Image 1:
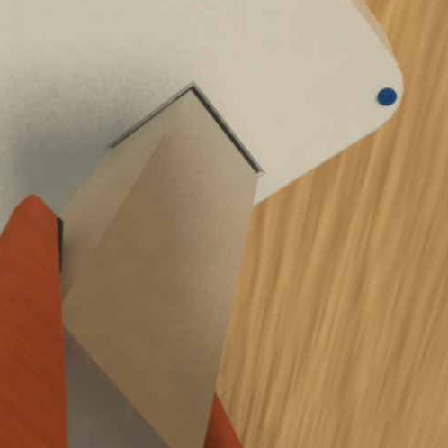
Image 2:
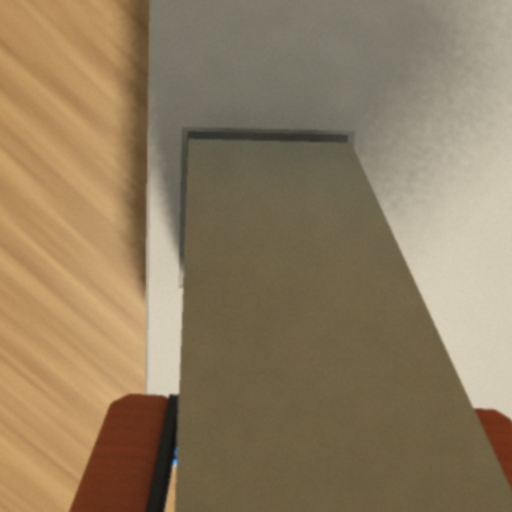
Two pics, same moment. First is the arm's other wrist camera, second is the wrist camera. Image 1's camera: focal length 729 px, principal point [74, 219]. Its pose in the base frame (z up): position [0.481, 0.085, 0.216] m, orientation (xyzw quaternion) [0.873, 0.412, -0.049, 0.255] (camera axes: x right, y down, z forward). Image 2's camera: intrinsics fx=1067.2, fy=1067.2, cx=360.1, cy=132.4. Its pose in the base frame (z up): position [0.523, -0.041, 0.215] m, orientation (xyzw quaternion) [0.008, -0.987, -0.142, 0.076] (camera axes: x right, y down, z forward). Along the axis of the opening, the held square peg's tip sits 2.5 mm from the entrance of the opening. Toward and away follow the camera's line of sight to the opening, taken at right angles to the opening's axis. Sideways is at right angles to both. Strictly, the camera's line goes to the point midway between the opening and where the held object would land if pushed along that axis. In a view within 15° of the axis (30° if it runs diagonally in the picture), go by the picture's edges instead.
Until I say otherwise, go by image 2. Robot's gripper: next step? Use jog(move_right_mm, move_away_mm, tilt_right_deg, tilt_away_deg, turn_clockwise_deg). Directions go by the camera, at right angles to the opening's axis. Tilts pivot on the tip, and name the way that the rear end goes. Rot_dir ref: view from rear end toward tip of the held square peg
jog(0.0, -0.1, 0, 0, 0)
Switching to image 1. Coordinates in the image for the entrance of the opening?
[183, 160]
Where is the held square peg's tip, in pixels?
[181, 163]
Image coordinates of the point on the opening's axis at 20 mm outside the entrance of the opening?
[168, 189]
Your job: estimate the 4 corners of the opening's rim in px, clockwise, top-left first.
[109, 148], [192, 86], [260, 172], [174, 228]
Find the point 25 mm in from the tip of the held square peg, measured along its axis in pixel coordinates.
[162, 203]
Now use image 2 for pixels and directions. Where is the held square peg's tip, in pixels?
[267, 216]
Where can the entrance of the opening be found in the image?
[266, 210]
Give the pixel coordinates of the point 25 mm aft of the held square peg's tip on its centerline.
[277, 276]
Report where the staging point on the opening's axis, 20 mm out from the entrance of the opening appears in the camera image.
[274, 256]
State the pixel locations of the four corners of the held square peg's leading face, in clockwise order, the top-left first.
[191, 141], [347, 144], [338, 286], [188, 286]
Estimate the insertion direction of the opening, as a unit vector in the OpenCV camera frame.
[-0.15, -0.28, 0.95]
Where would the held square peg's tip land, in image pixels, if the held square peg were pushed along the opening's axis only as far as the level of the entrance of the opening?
[266, 210]
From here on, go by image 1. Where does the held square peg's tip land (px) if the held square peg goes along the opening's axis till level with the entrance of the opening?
[183, 160]
